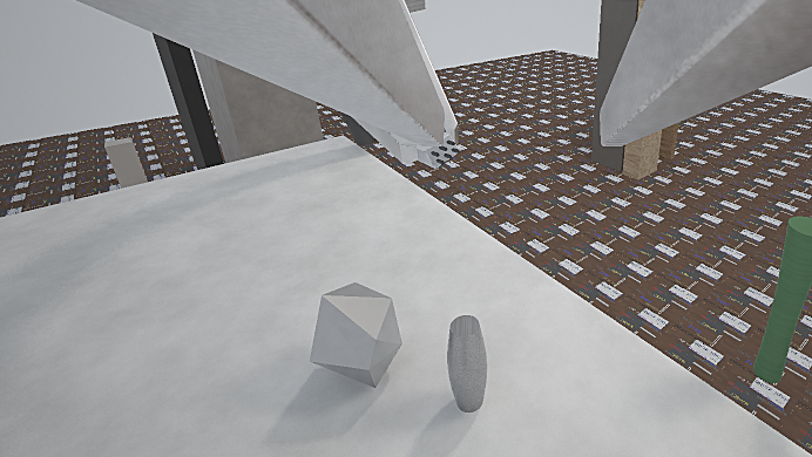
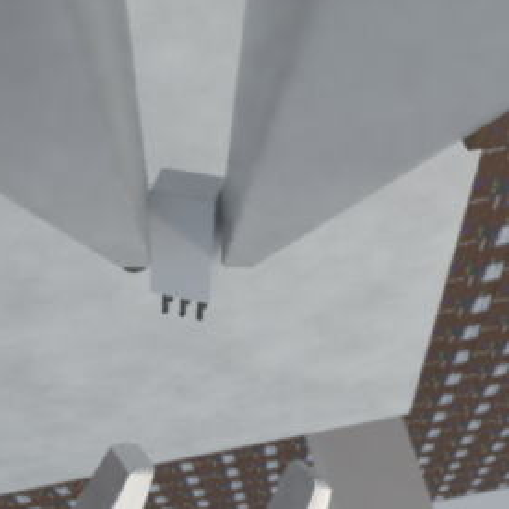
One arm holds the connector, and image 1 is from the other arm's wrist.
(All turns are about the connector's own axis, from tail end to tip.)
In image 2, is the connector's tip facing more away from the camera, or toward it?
Away
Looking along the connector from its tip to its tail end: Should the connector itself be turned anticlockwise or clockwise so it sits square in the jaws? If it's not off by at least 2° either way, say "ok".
Clockwise
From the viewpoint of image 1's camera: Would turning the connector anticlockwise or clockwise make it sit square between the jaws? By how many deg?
Clockwise, 15.2°
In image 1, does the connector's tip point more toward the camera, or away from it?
Toward
